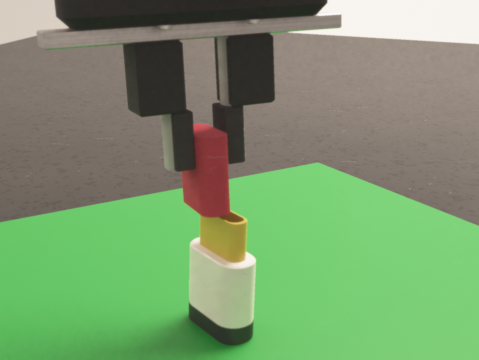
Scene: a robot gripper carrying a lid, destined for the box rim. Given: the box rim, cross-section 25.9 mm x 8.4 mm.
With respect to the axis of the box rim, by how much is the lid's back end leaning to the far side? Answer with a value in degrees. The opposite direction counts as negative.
3
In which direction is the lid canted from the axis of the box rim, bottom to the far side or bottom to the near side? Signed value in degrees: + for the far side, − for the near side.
-3
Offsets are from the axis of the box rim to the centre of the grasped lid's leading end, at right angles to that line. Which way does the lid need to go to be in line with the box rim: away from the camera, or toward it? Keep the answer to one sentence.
It needs to go toward the camera.
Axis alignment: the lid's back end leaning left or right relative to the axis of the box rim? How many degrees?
4 degrees left
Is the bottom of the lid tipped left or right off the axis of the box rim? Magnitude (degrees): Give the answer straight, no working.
4 degrees right
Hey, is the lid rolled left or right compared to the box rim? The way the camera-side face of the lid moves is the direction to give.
left
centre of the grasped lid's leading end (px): (206, 206)
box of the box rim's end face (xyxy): [200, 202, 247, 224]
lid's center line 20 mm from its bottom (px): (203, 158)
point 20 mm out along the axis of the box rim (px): (224, 165)
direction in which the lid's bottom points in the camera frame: [0.04, 0.96, 0.27]
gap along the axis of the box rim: 1 mm
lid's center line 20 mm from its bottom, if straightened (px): (207, 159)
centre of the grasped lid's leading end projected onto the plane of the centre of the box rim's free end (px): (206, 210)
